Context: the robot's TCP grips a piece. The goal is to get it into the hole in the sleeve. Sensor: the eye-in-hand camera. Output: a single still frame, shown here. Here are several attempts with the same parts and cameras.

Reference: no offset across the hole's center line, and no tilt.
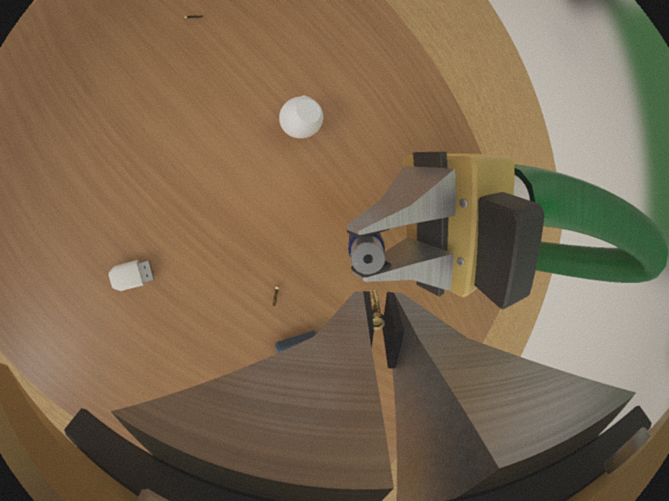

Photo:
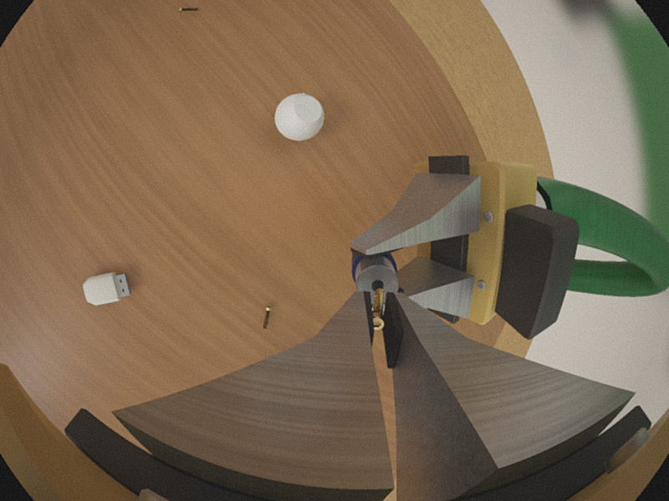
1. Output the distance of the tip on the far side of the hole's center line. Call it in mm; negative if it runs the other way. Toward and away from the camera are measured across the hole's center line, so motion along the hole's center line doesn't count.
0.1

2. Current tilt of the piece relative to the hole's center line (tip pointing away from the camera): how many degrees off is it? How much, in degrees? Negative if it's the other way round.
-1
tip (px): [379, 292]
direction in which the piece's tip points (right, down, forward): [0.22, -0.34, 0.92]

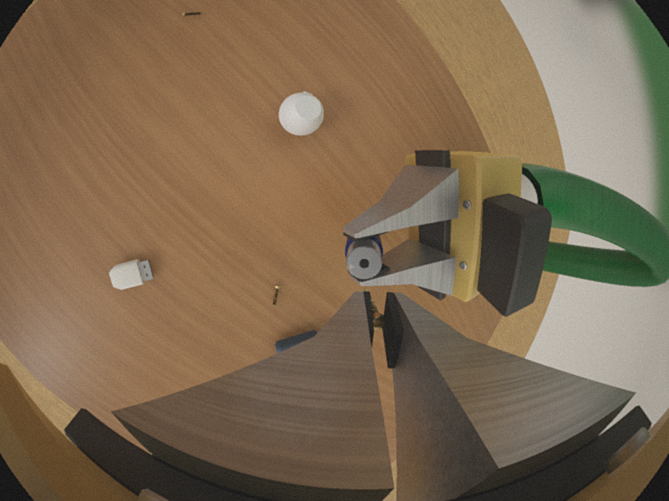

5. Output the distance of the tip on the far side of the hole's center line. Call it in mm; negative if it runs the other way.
-1.1
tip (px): [364, 291]
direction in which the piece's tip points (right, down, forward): [-0.09, -0.35, 0.93]

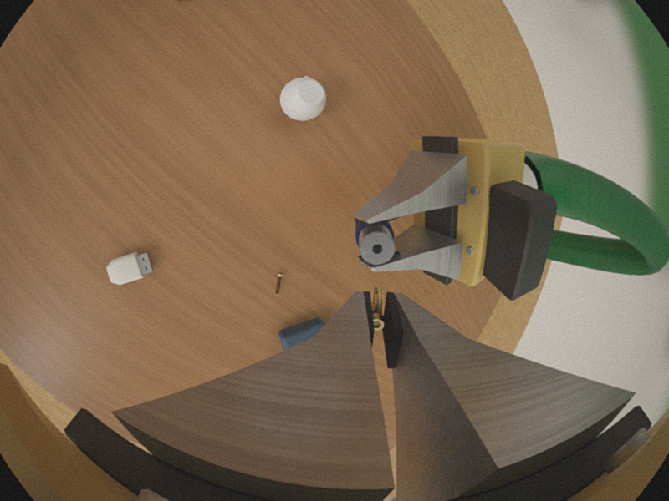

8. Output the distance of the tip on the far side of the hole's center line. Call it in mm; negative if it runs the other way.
2.4
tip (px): [377, 289]
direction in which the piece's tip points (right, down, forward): [0.17, -0.40, 0.90]

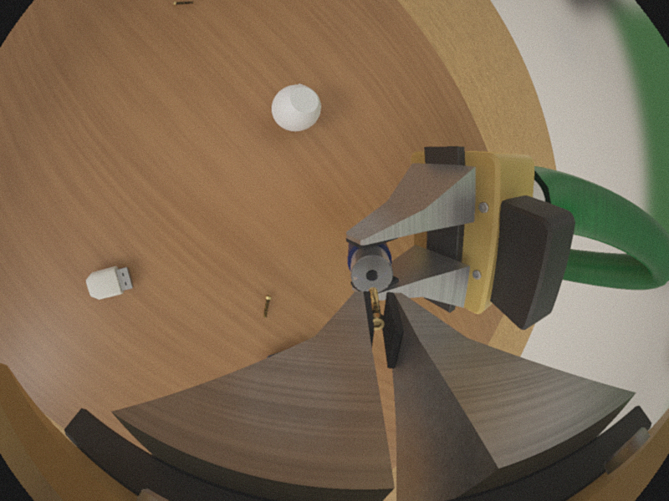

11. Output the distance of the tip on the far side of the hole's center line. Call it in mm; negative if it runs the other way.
1.5

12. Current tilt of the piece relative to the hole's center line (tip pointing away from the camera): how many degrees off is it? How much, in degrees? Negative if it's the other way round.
-3
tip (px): [373, 290]
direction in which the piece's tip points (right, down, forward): [0.07, -0.38, 0.92]
